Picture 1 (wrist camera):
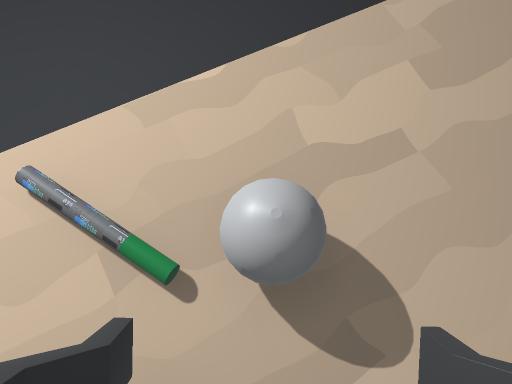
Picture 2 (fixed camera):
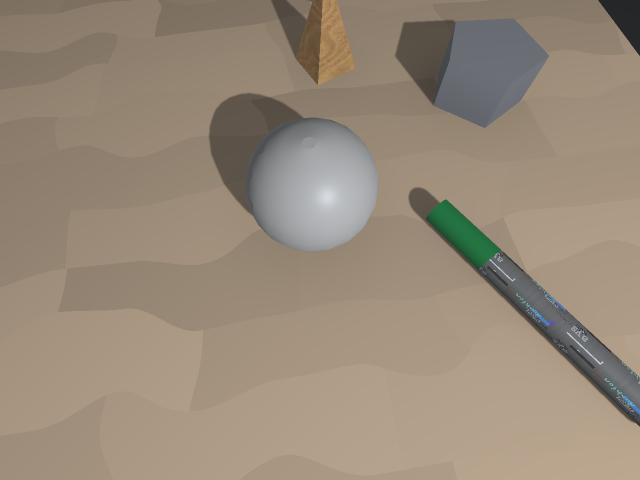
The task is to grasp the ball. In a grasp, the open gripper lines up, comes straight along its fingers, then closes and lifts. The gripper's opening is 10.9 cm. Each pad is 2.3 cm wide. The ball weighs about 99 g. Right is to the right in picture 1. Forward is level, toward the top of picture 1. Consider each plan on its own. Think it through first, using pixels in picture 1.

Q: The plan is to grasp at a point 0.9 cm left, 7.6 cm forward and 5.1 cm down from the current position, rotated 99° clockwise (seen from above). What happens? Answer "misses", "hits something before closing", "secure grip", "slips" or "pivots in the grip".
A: Open fingertips: (233, 304) and (267, 131)
Their height above the table: 6.0 cm
Way in: clear.
The fingers overlap it by 0.5 cm from their tips.
They meet a corner or a slope.
That's too steep for friction to hold.
Answer: slips

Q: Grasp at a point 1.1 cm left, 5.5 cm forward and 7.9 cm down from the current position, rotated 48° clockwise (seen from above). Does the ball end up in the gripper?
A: Open fingertips: (197, 195) and (309, 324)
Their height above the table: 3.1 cm
Way in: clear.
The fingers overlap it by 2.6 cm from their tips.
Width at the pads: 6.3 cm
Once gripped, the pads press on it about 20° from head-on.
Weight: about 99 g
Center of mass: (272, 230)
The pads can hold that.
Answer: Yes

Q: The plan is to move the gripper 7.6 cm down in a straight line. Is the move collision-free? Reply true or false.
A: Path of the gripper's tip: (276, 351) to (267, 349)
Height above the table: 11.0 cm to 3.5 cm
Nothing is in the way.
Answer: true
